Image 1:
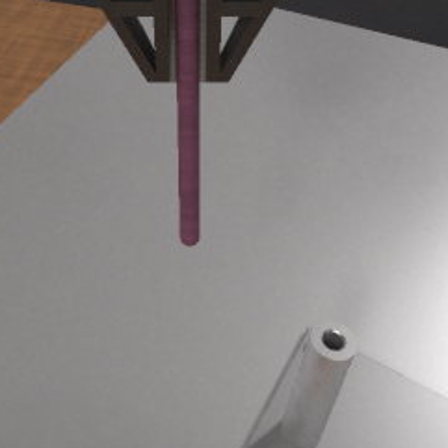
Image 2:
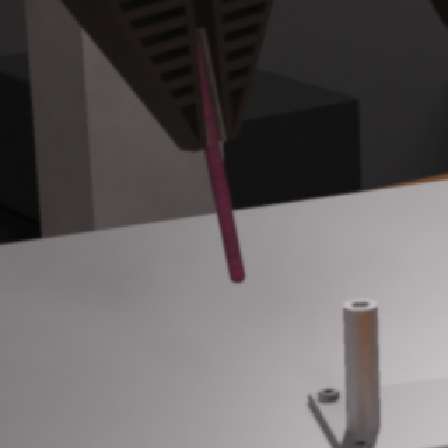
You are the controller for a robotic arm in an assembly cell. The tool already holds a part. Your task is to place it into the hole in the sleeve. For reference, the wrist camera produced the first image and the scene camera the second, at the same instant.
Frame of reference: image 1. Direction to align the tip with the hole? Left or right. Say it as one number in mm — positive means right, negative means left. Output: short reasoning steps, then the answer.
Tip at [189, 243], hole at [333, 340]
Gap along the axis ≈ 11.2 mm
Pushed straight in, it lands at [185, 278]
Its miss has a component of 158.5 px left
Scale that way ≈ 4.59 px/mm
Offset = 158.5 / 4.59 = 34.5 mm
Answer: 34.5

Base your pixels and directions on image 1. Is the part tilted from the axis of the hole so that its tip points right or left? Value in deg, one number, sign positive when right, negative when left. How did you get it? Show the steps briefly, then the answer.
Tip at [189, 243]
50 mm back along its center line: [187, 27]
If it were straight, that would be at [216, 41]
The difference has a component of 34.3 px left
At about 5.62 px/mm, that's 34.3 / 5.62 = 6.1 mm
Its top leans asin(6.1 / 50) = 7° that way, so its tip points right
Answer: 7

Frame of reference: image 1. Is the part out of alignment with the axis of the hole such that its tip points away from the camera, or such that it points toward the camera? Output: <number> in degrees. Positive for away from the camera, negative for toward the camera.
-4

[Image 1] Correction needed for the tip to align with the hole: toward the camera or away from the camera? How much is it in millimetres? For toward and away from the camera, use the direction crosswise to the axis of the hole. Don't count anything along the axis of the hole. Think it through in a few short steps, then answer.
Image 1: tip at [189, 243], hole at [333, 340]
Image 2: tip at [238, 283], hole at [360, 304]
Let g be the gap along the axis, d the offset away from image 1's camera, and s the offset to the right in image 1
s ≈ -34.6 mm
In image 1 it looks 6.4 mm out along the axis: 0.63 g + 0.76 d + 0.14 s = 6.4
In image 2 it looks 7.1 mm out along the axis: 0.95 g + 0.29 d + 0.15 s = 7.1
Solving: g = 11.3 mm, d = 5.4 mm
Answer: 5.4 mm toward

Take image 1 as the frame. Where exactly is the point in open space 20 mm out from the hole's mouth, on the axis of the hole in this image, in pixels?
[356, 277]

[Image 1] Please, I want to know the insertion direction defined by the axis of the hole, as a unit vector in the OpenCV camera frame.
[-0.10, 0.80, 0.59]

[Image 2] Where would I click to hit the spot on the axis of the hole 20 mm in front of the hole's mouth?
[358, 237]

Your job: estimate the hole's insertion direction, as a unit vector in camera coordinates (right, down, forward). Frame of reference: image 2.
[0.00, 0.96, 0.27]

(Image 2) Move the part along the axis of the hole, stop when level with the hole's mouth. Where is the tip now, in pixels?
[240, 321]
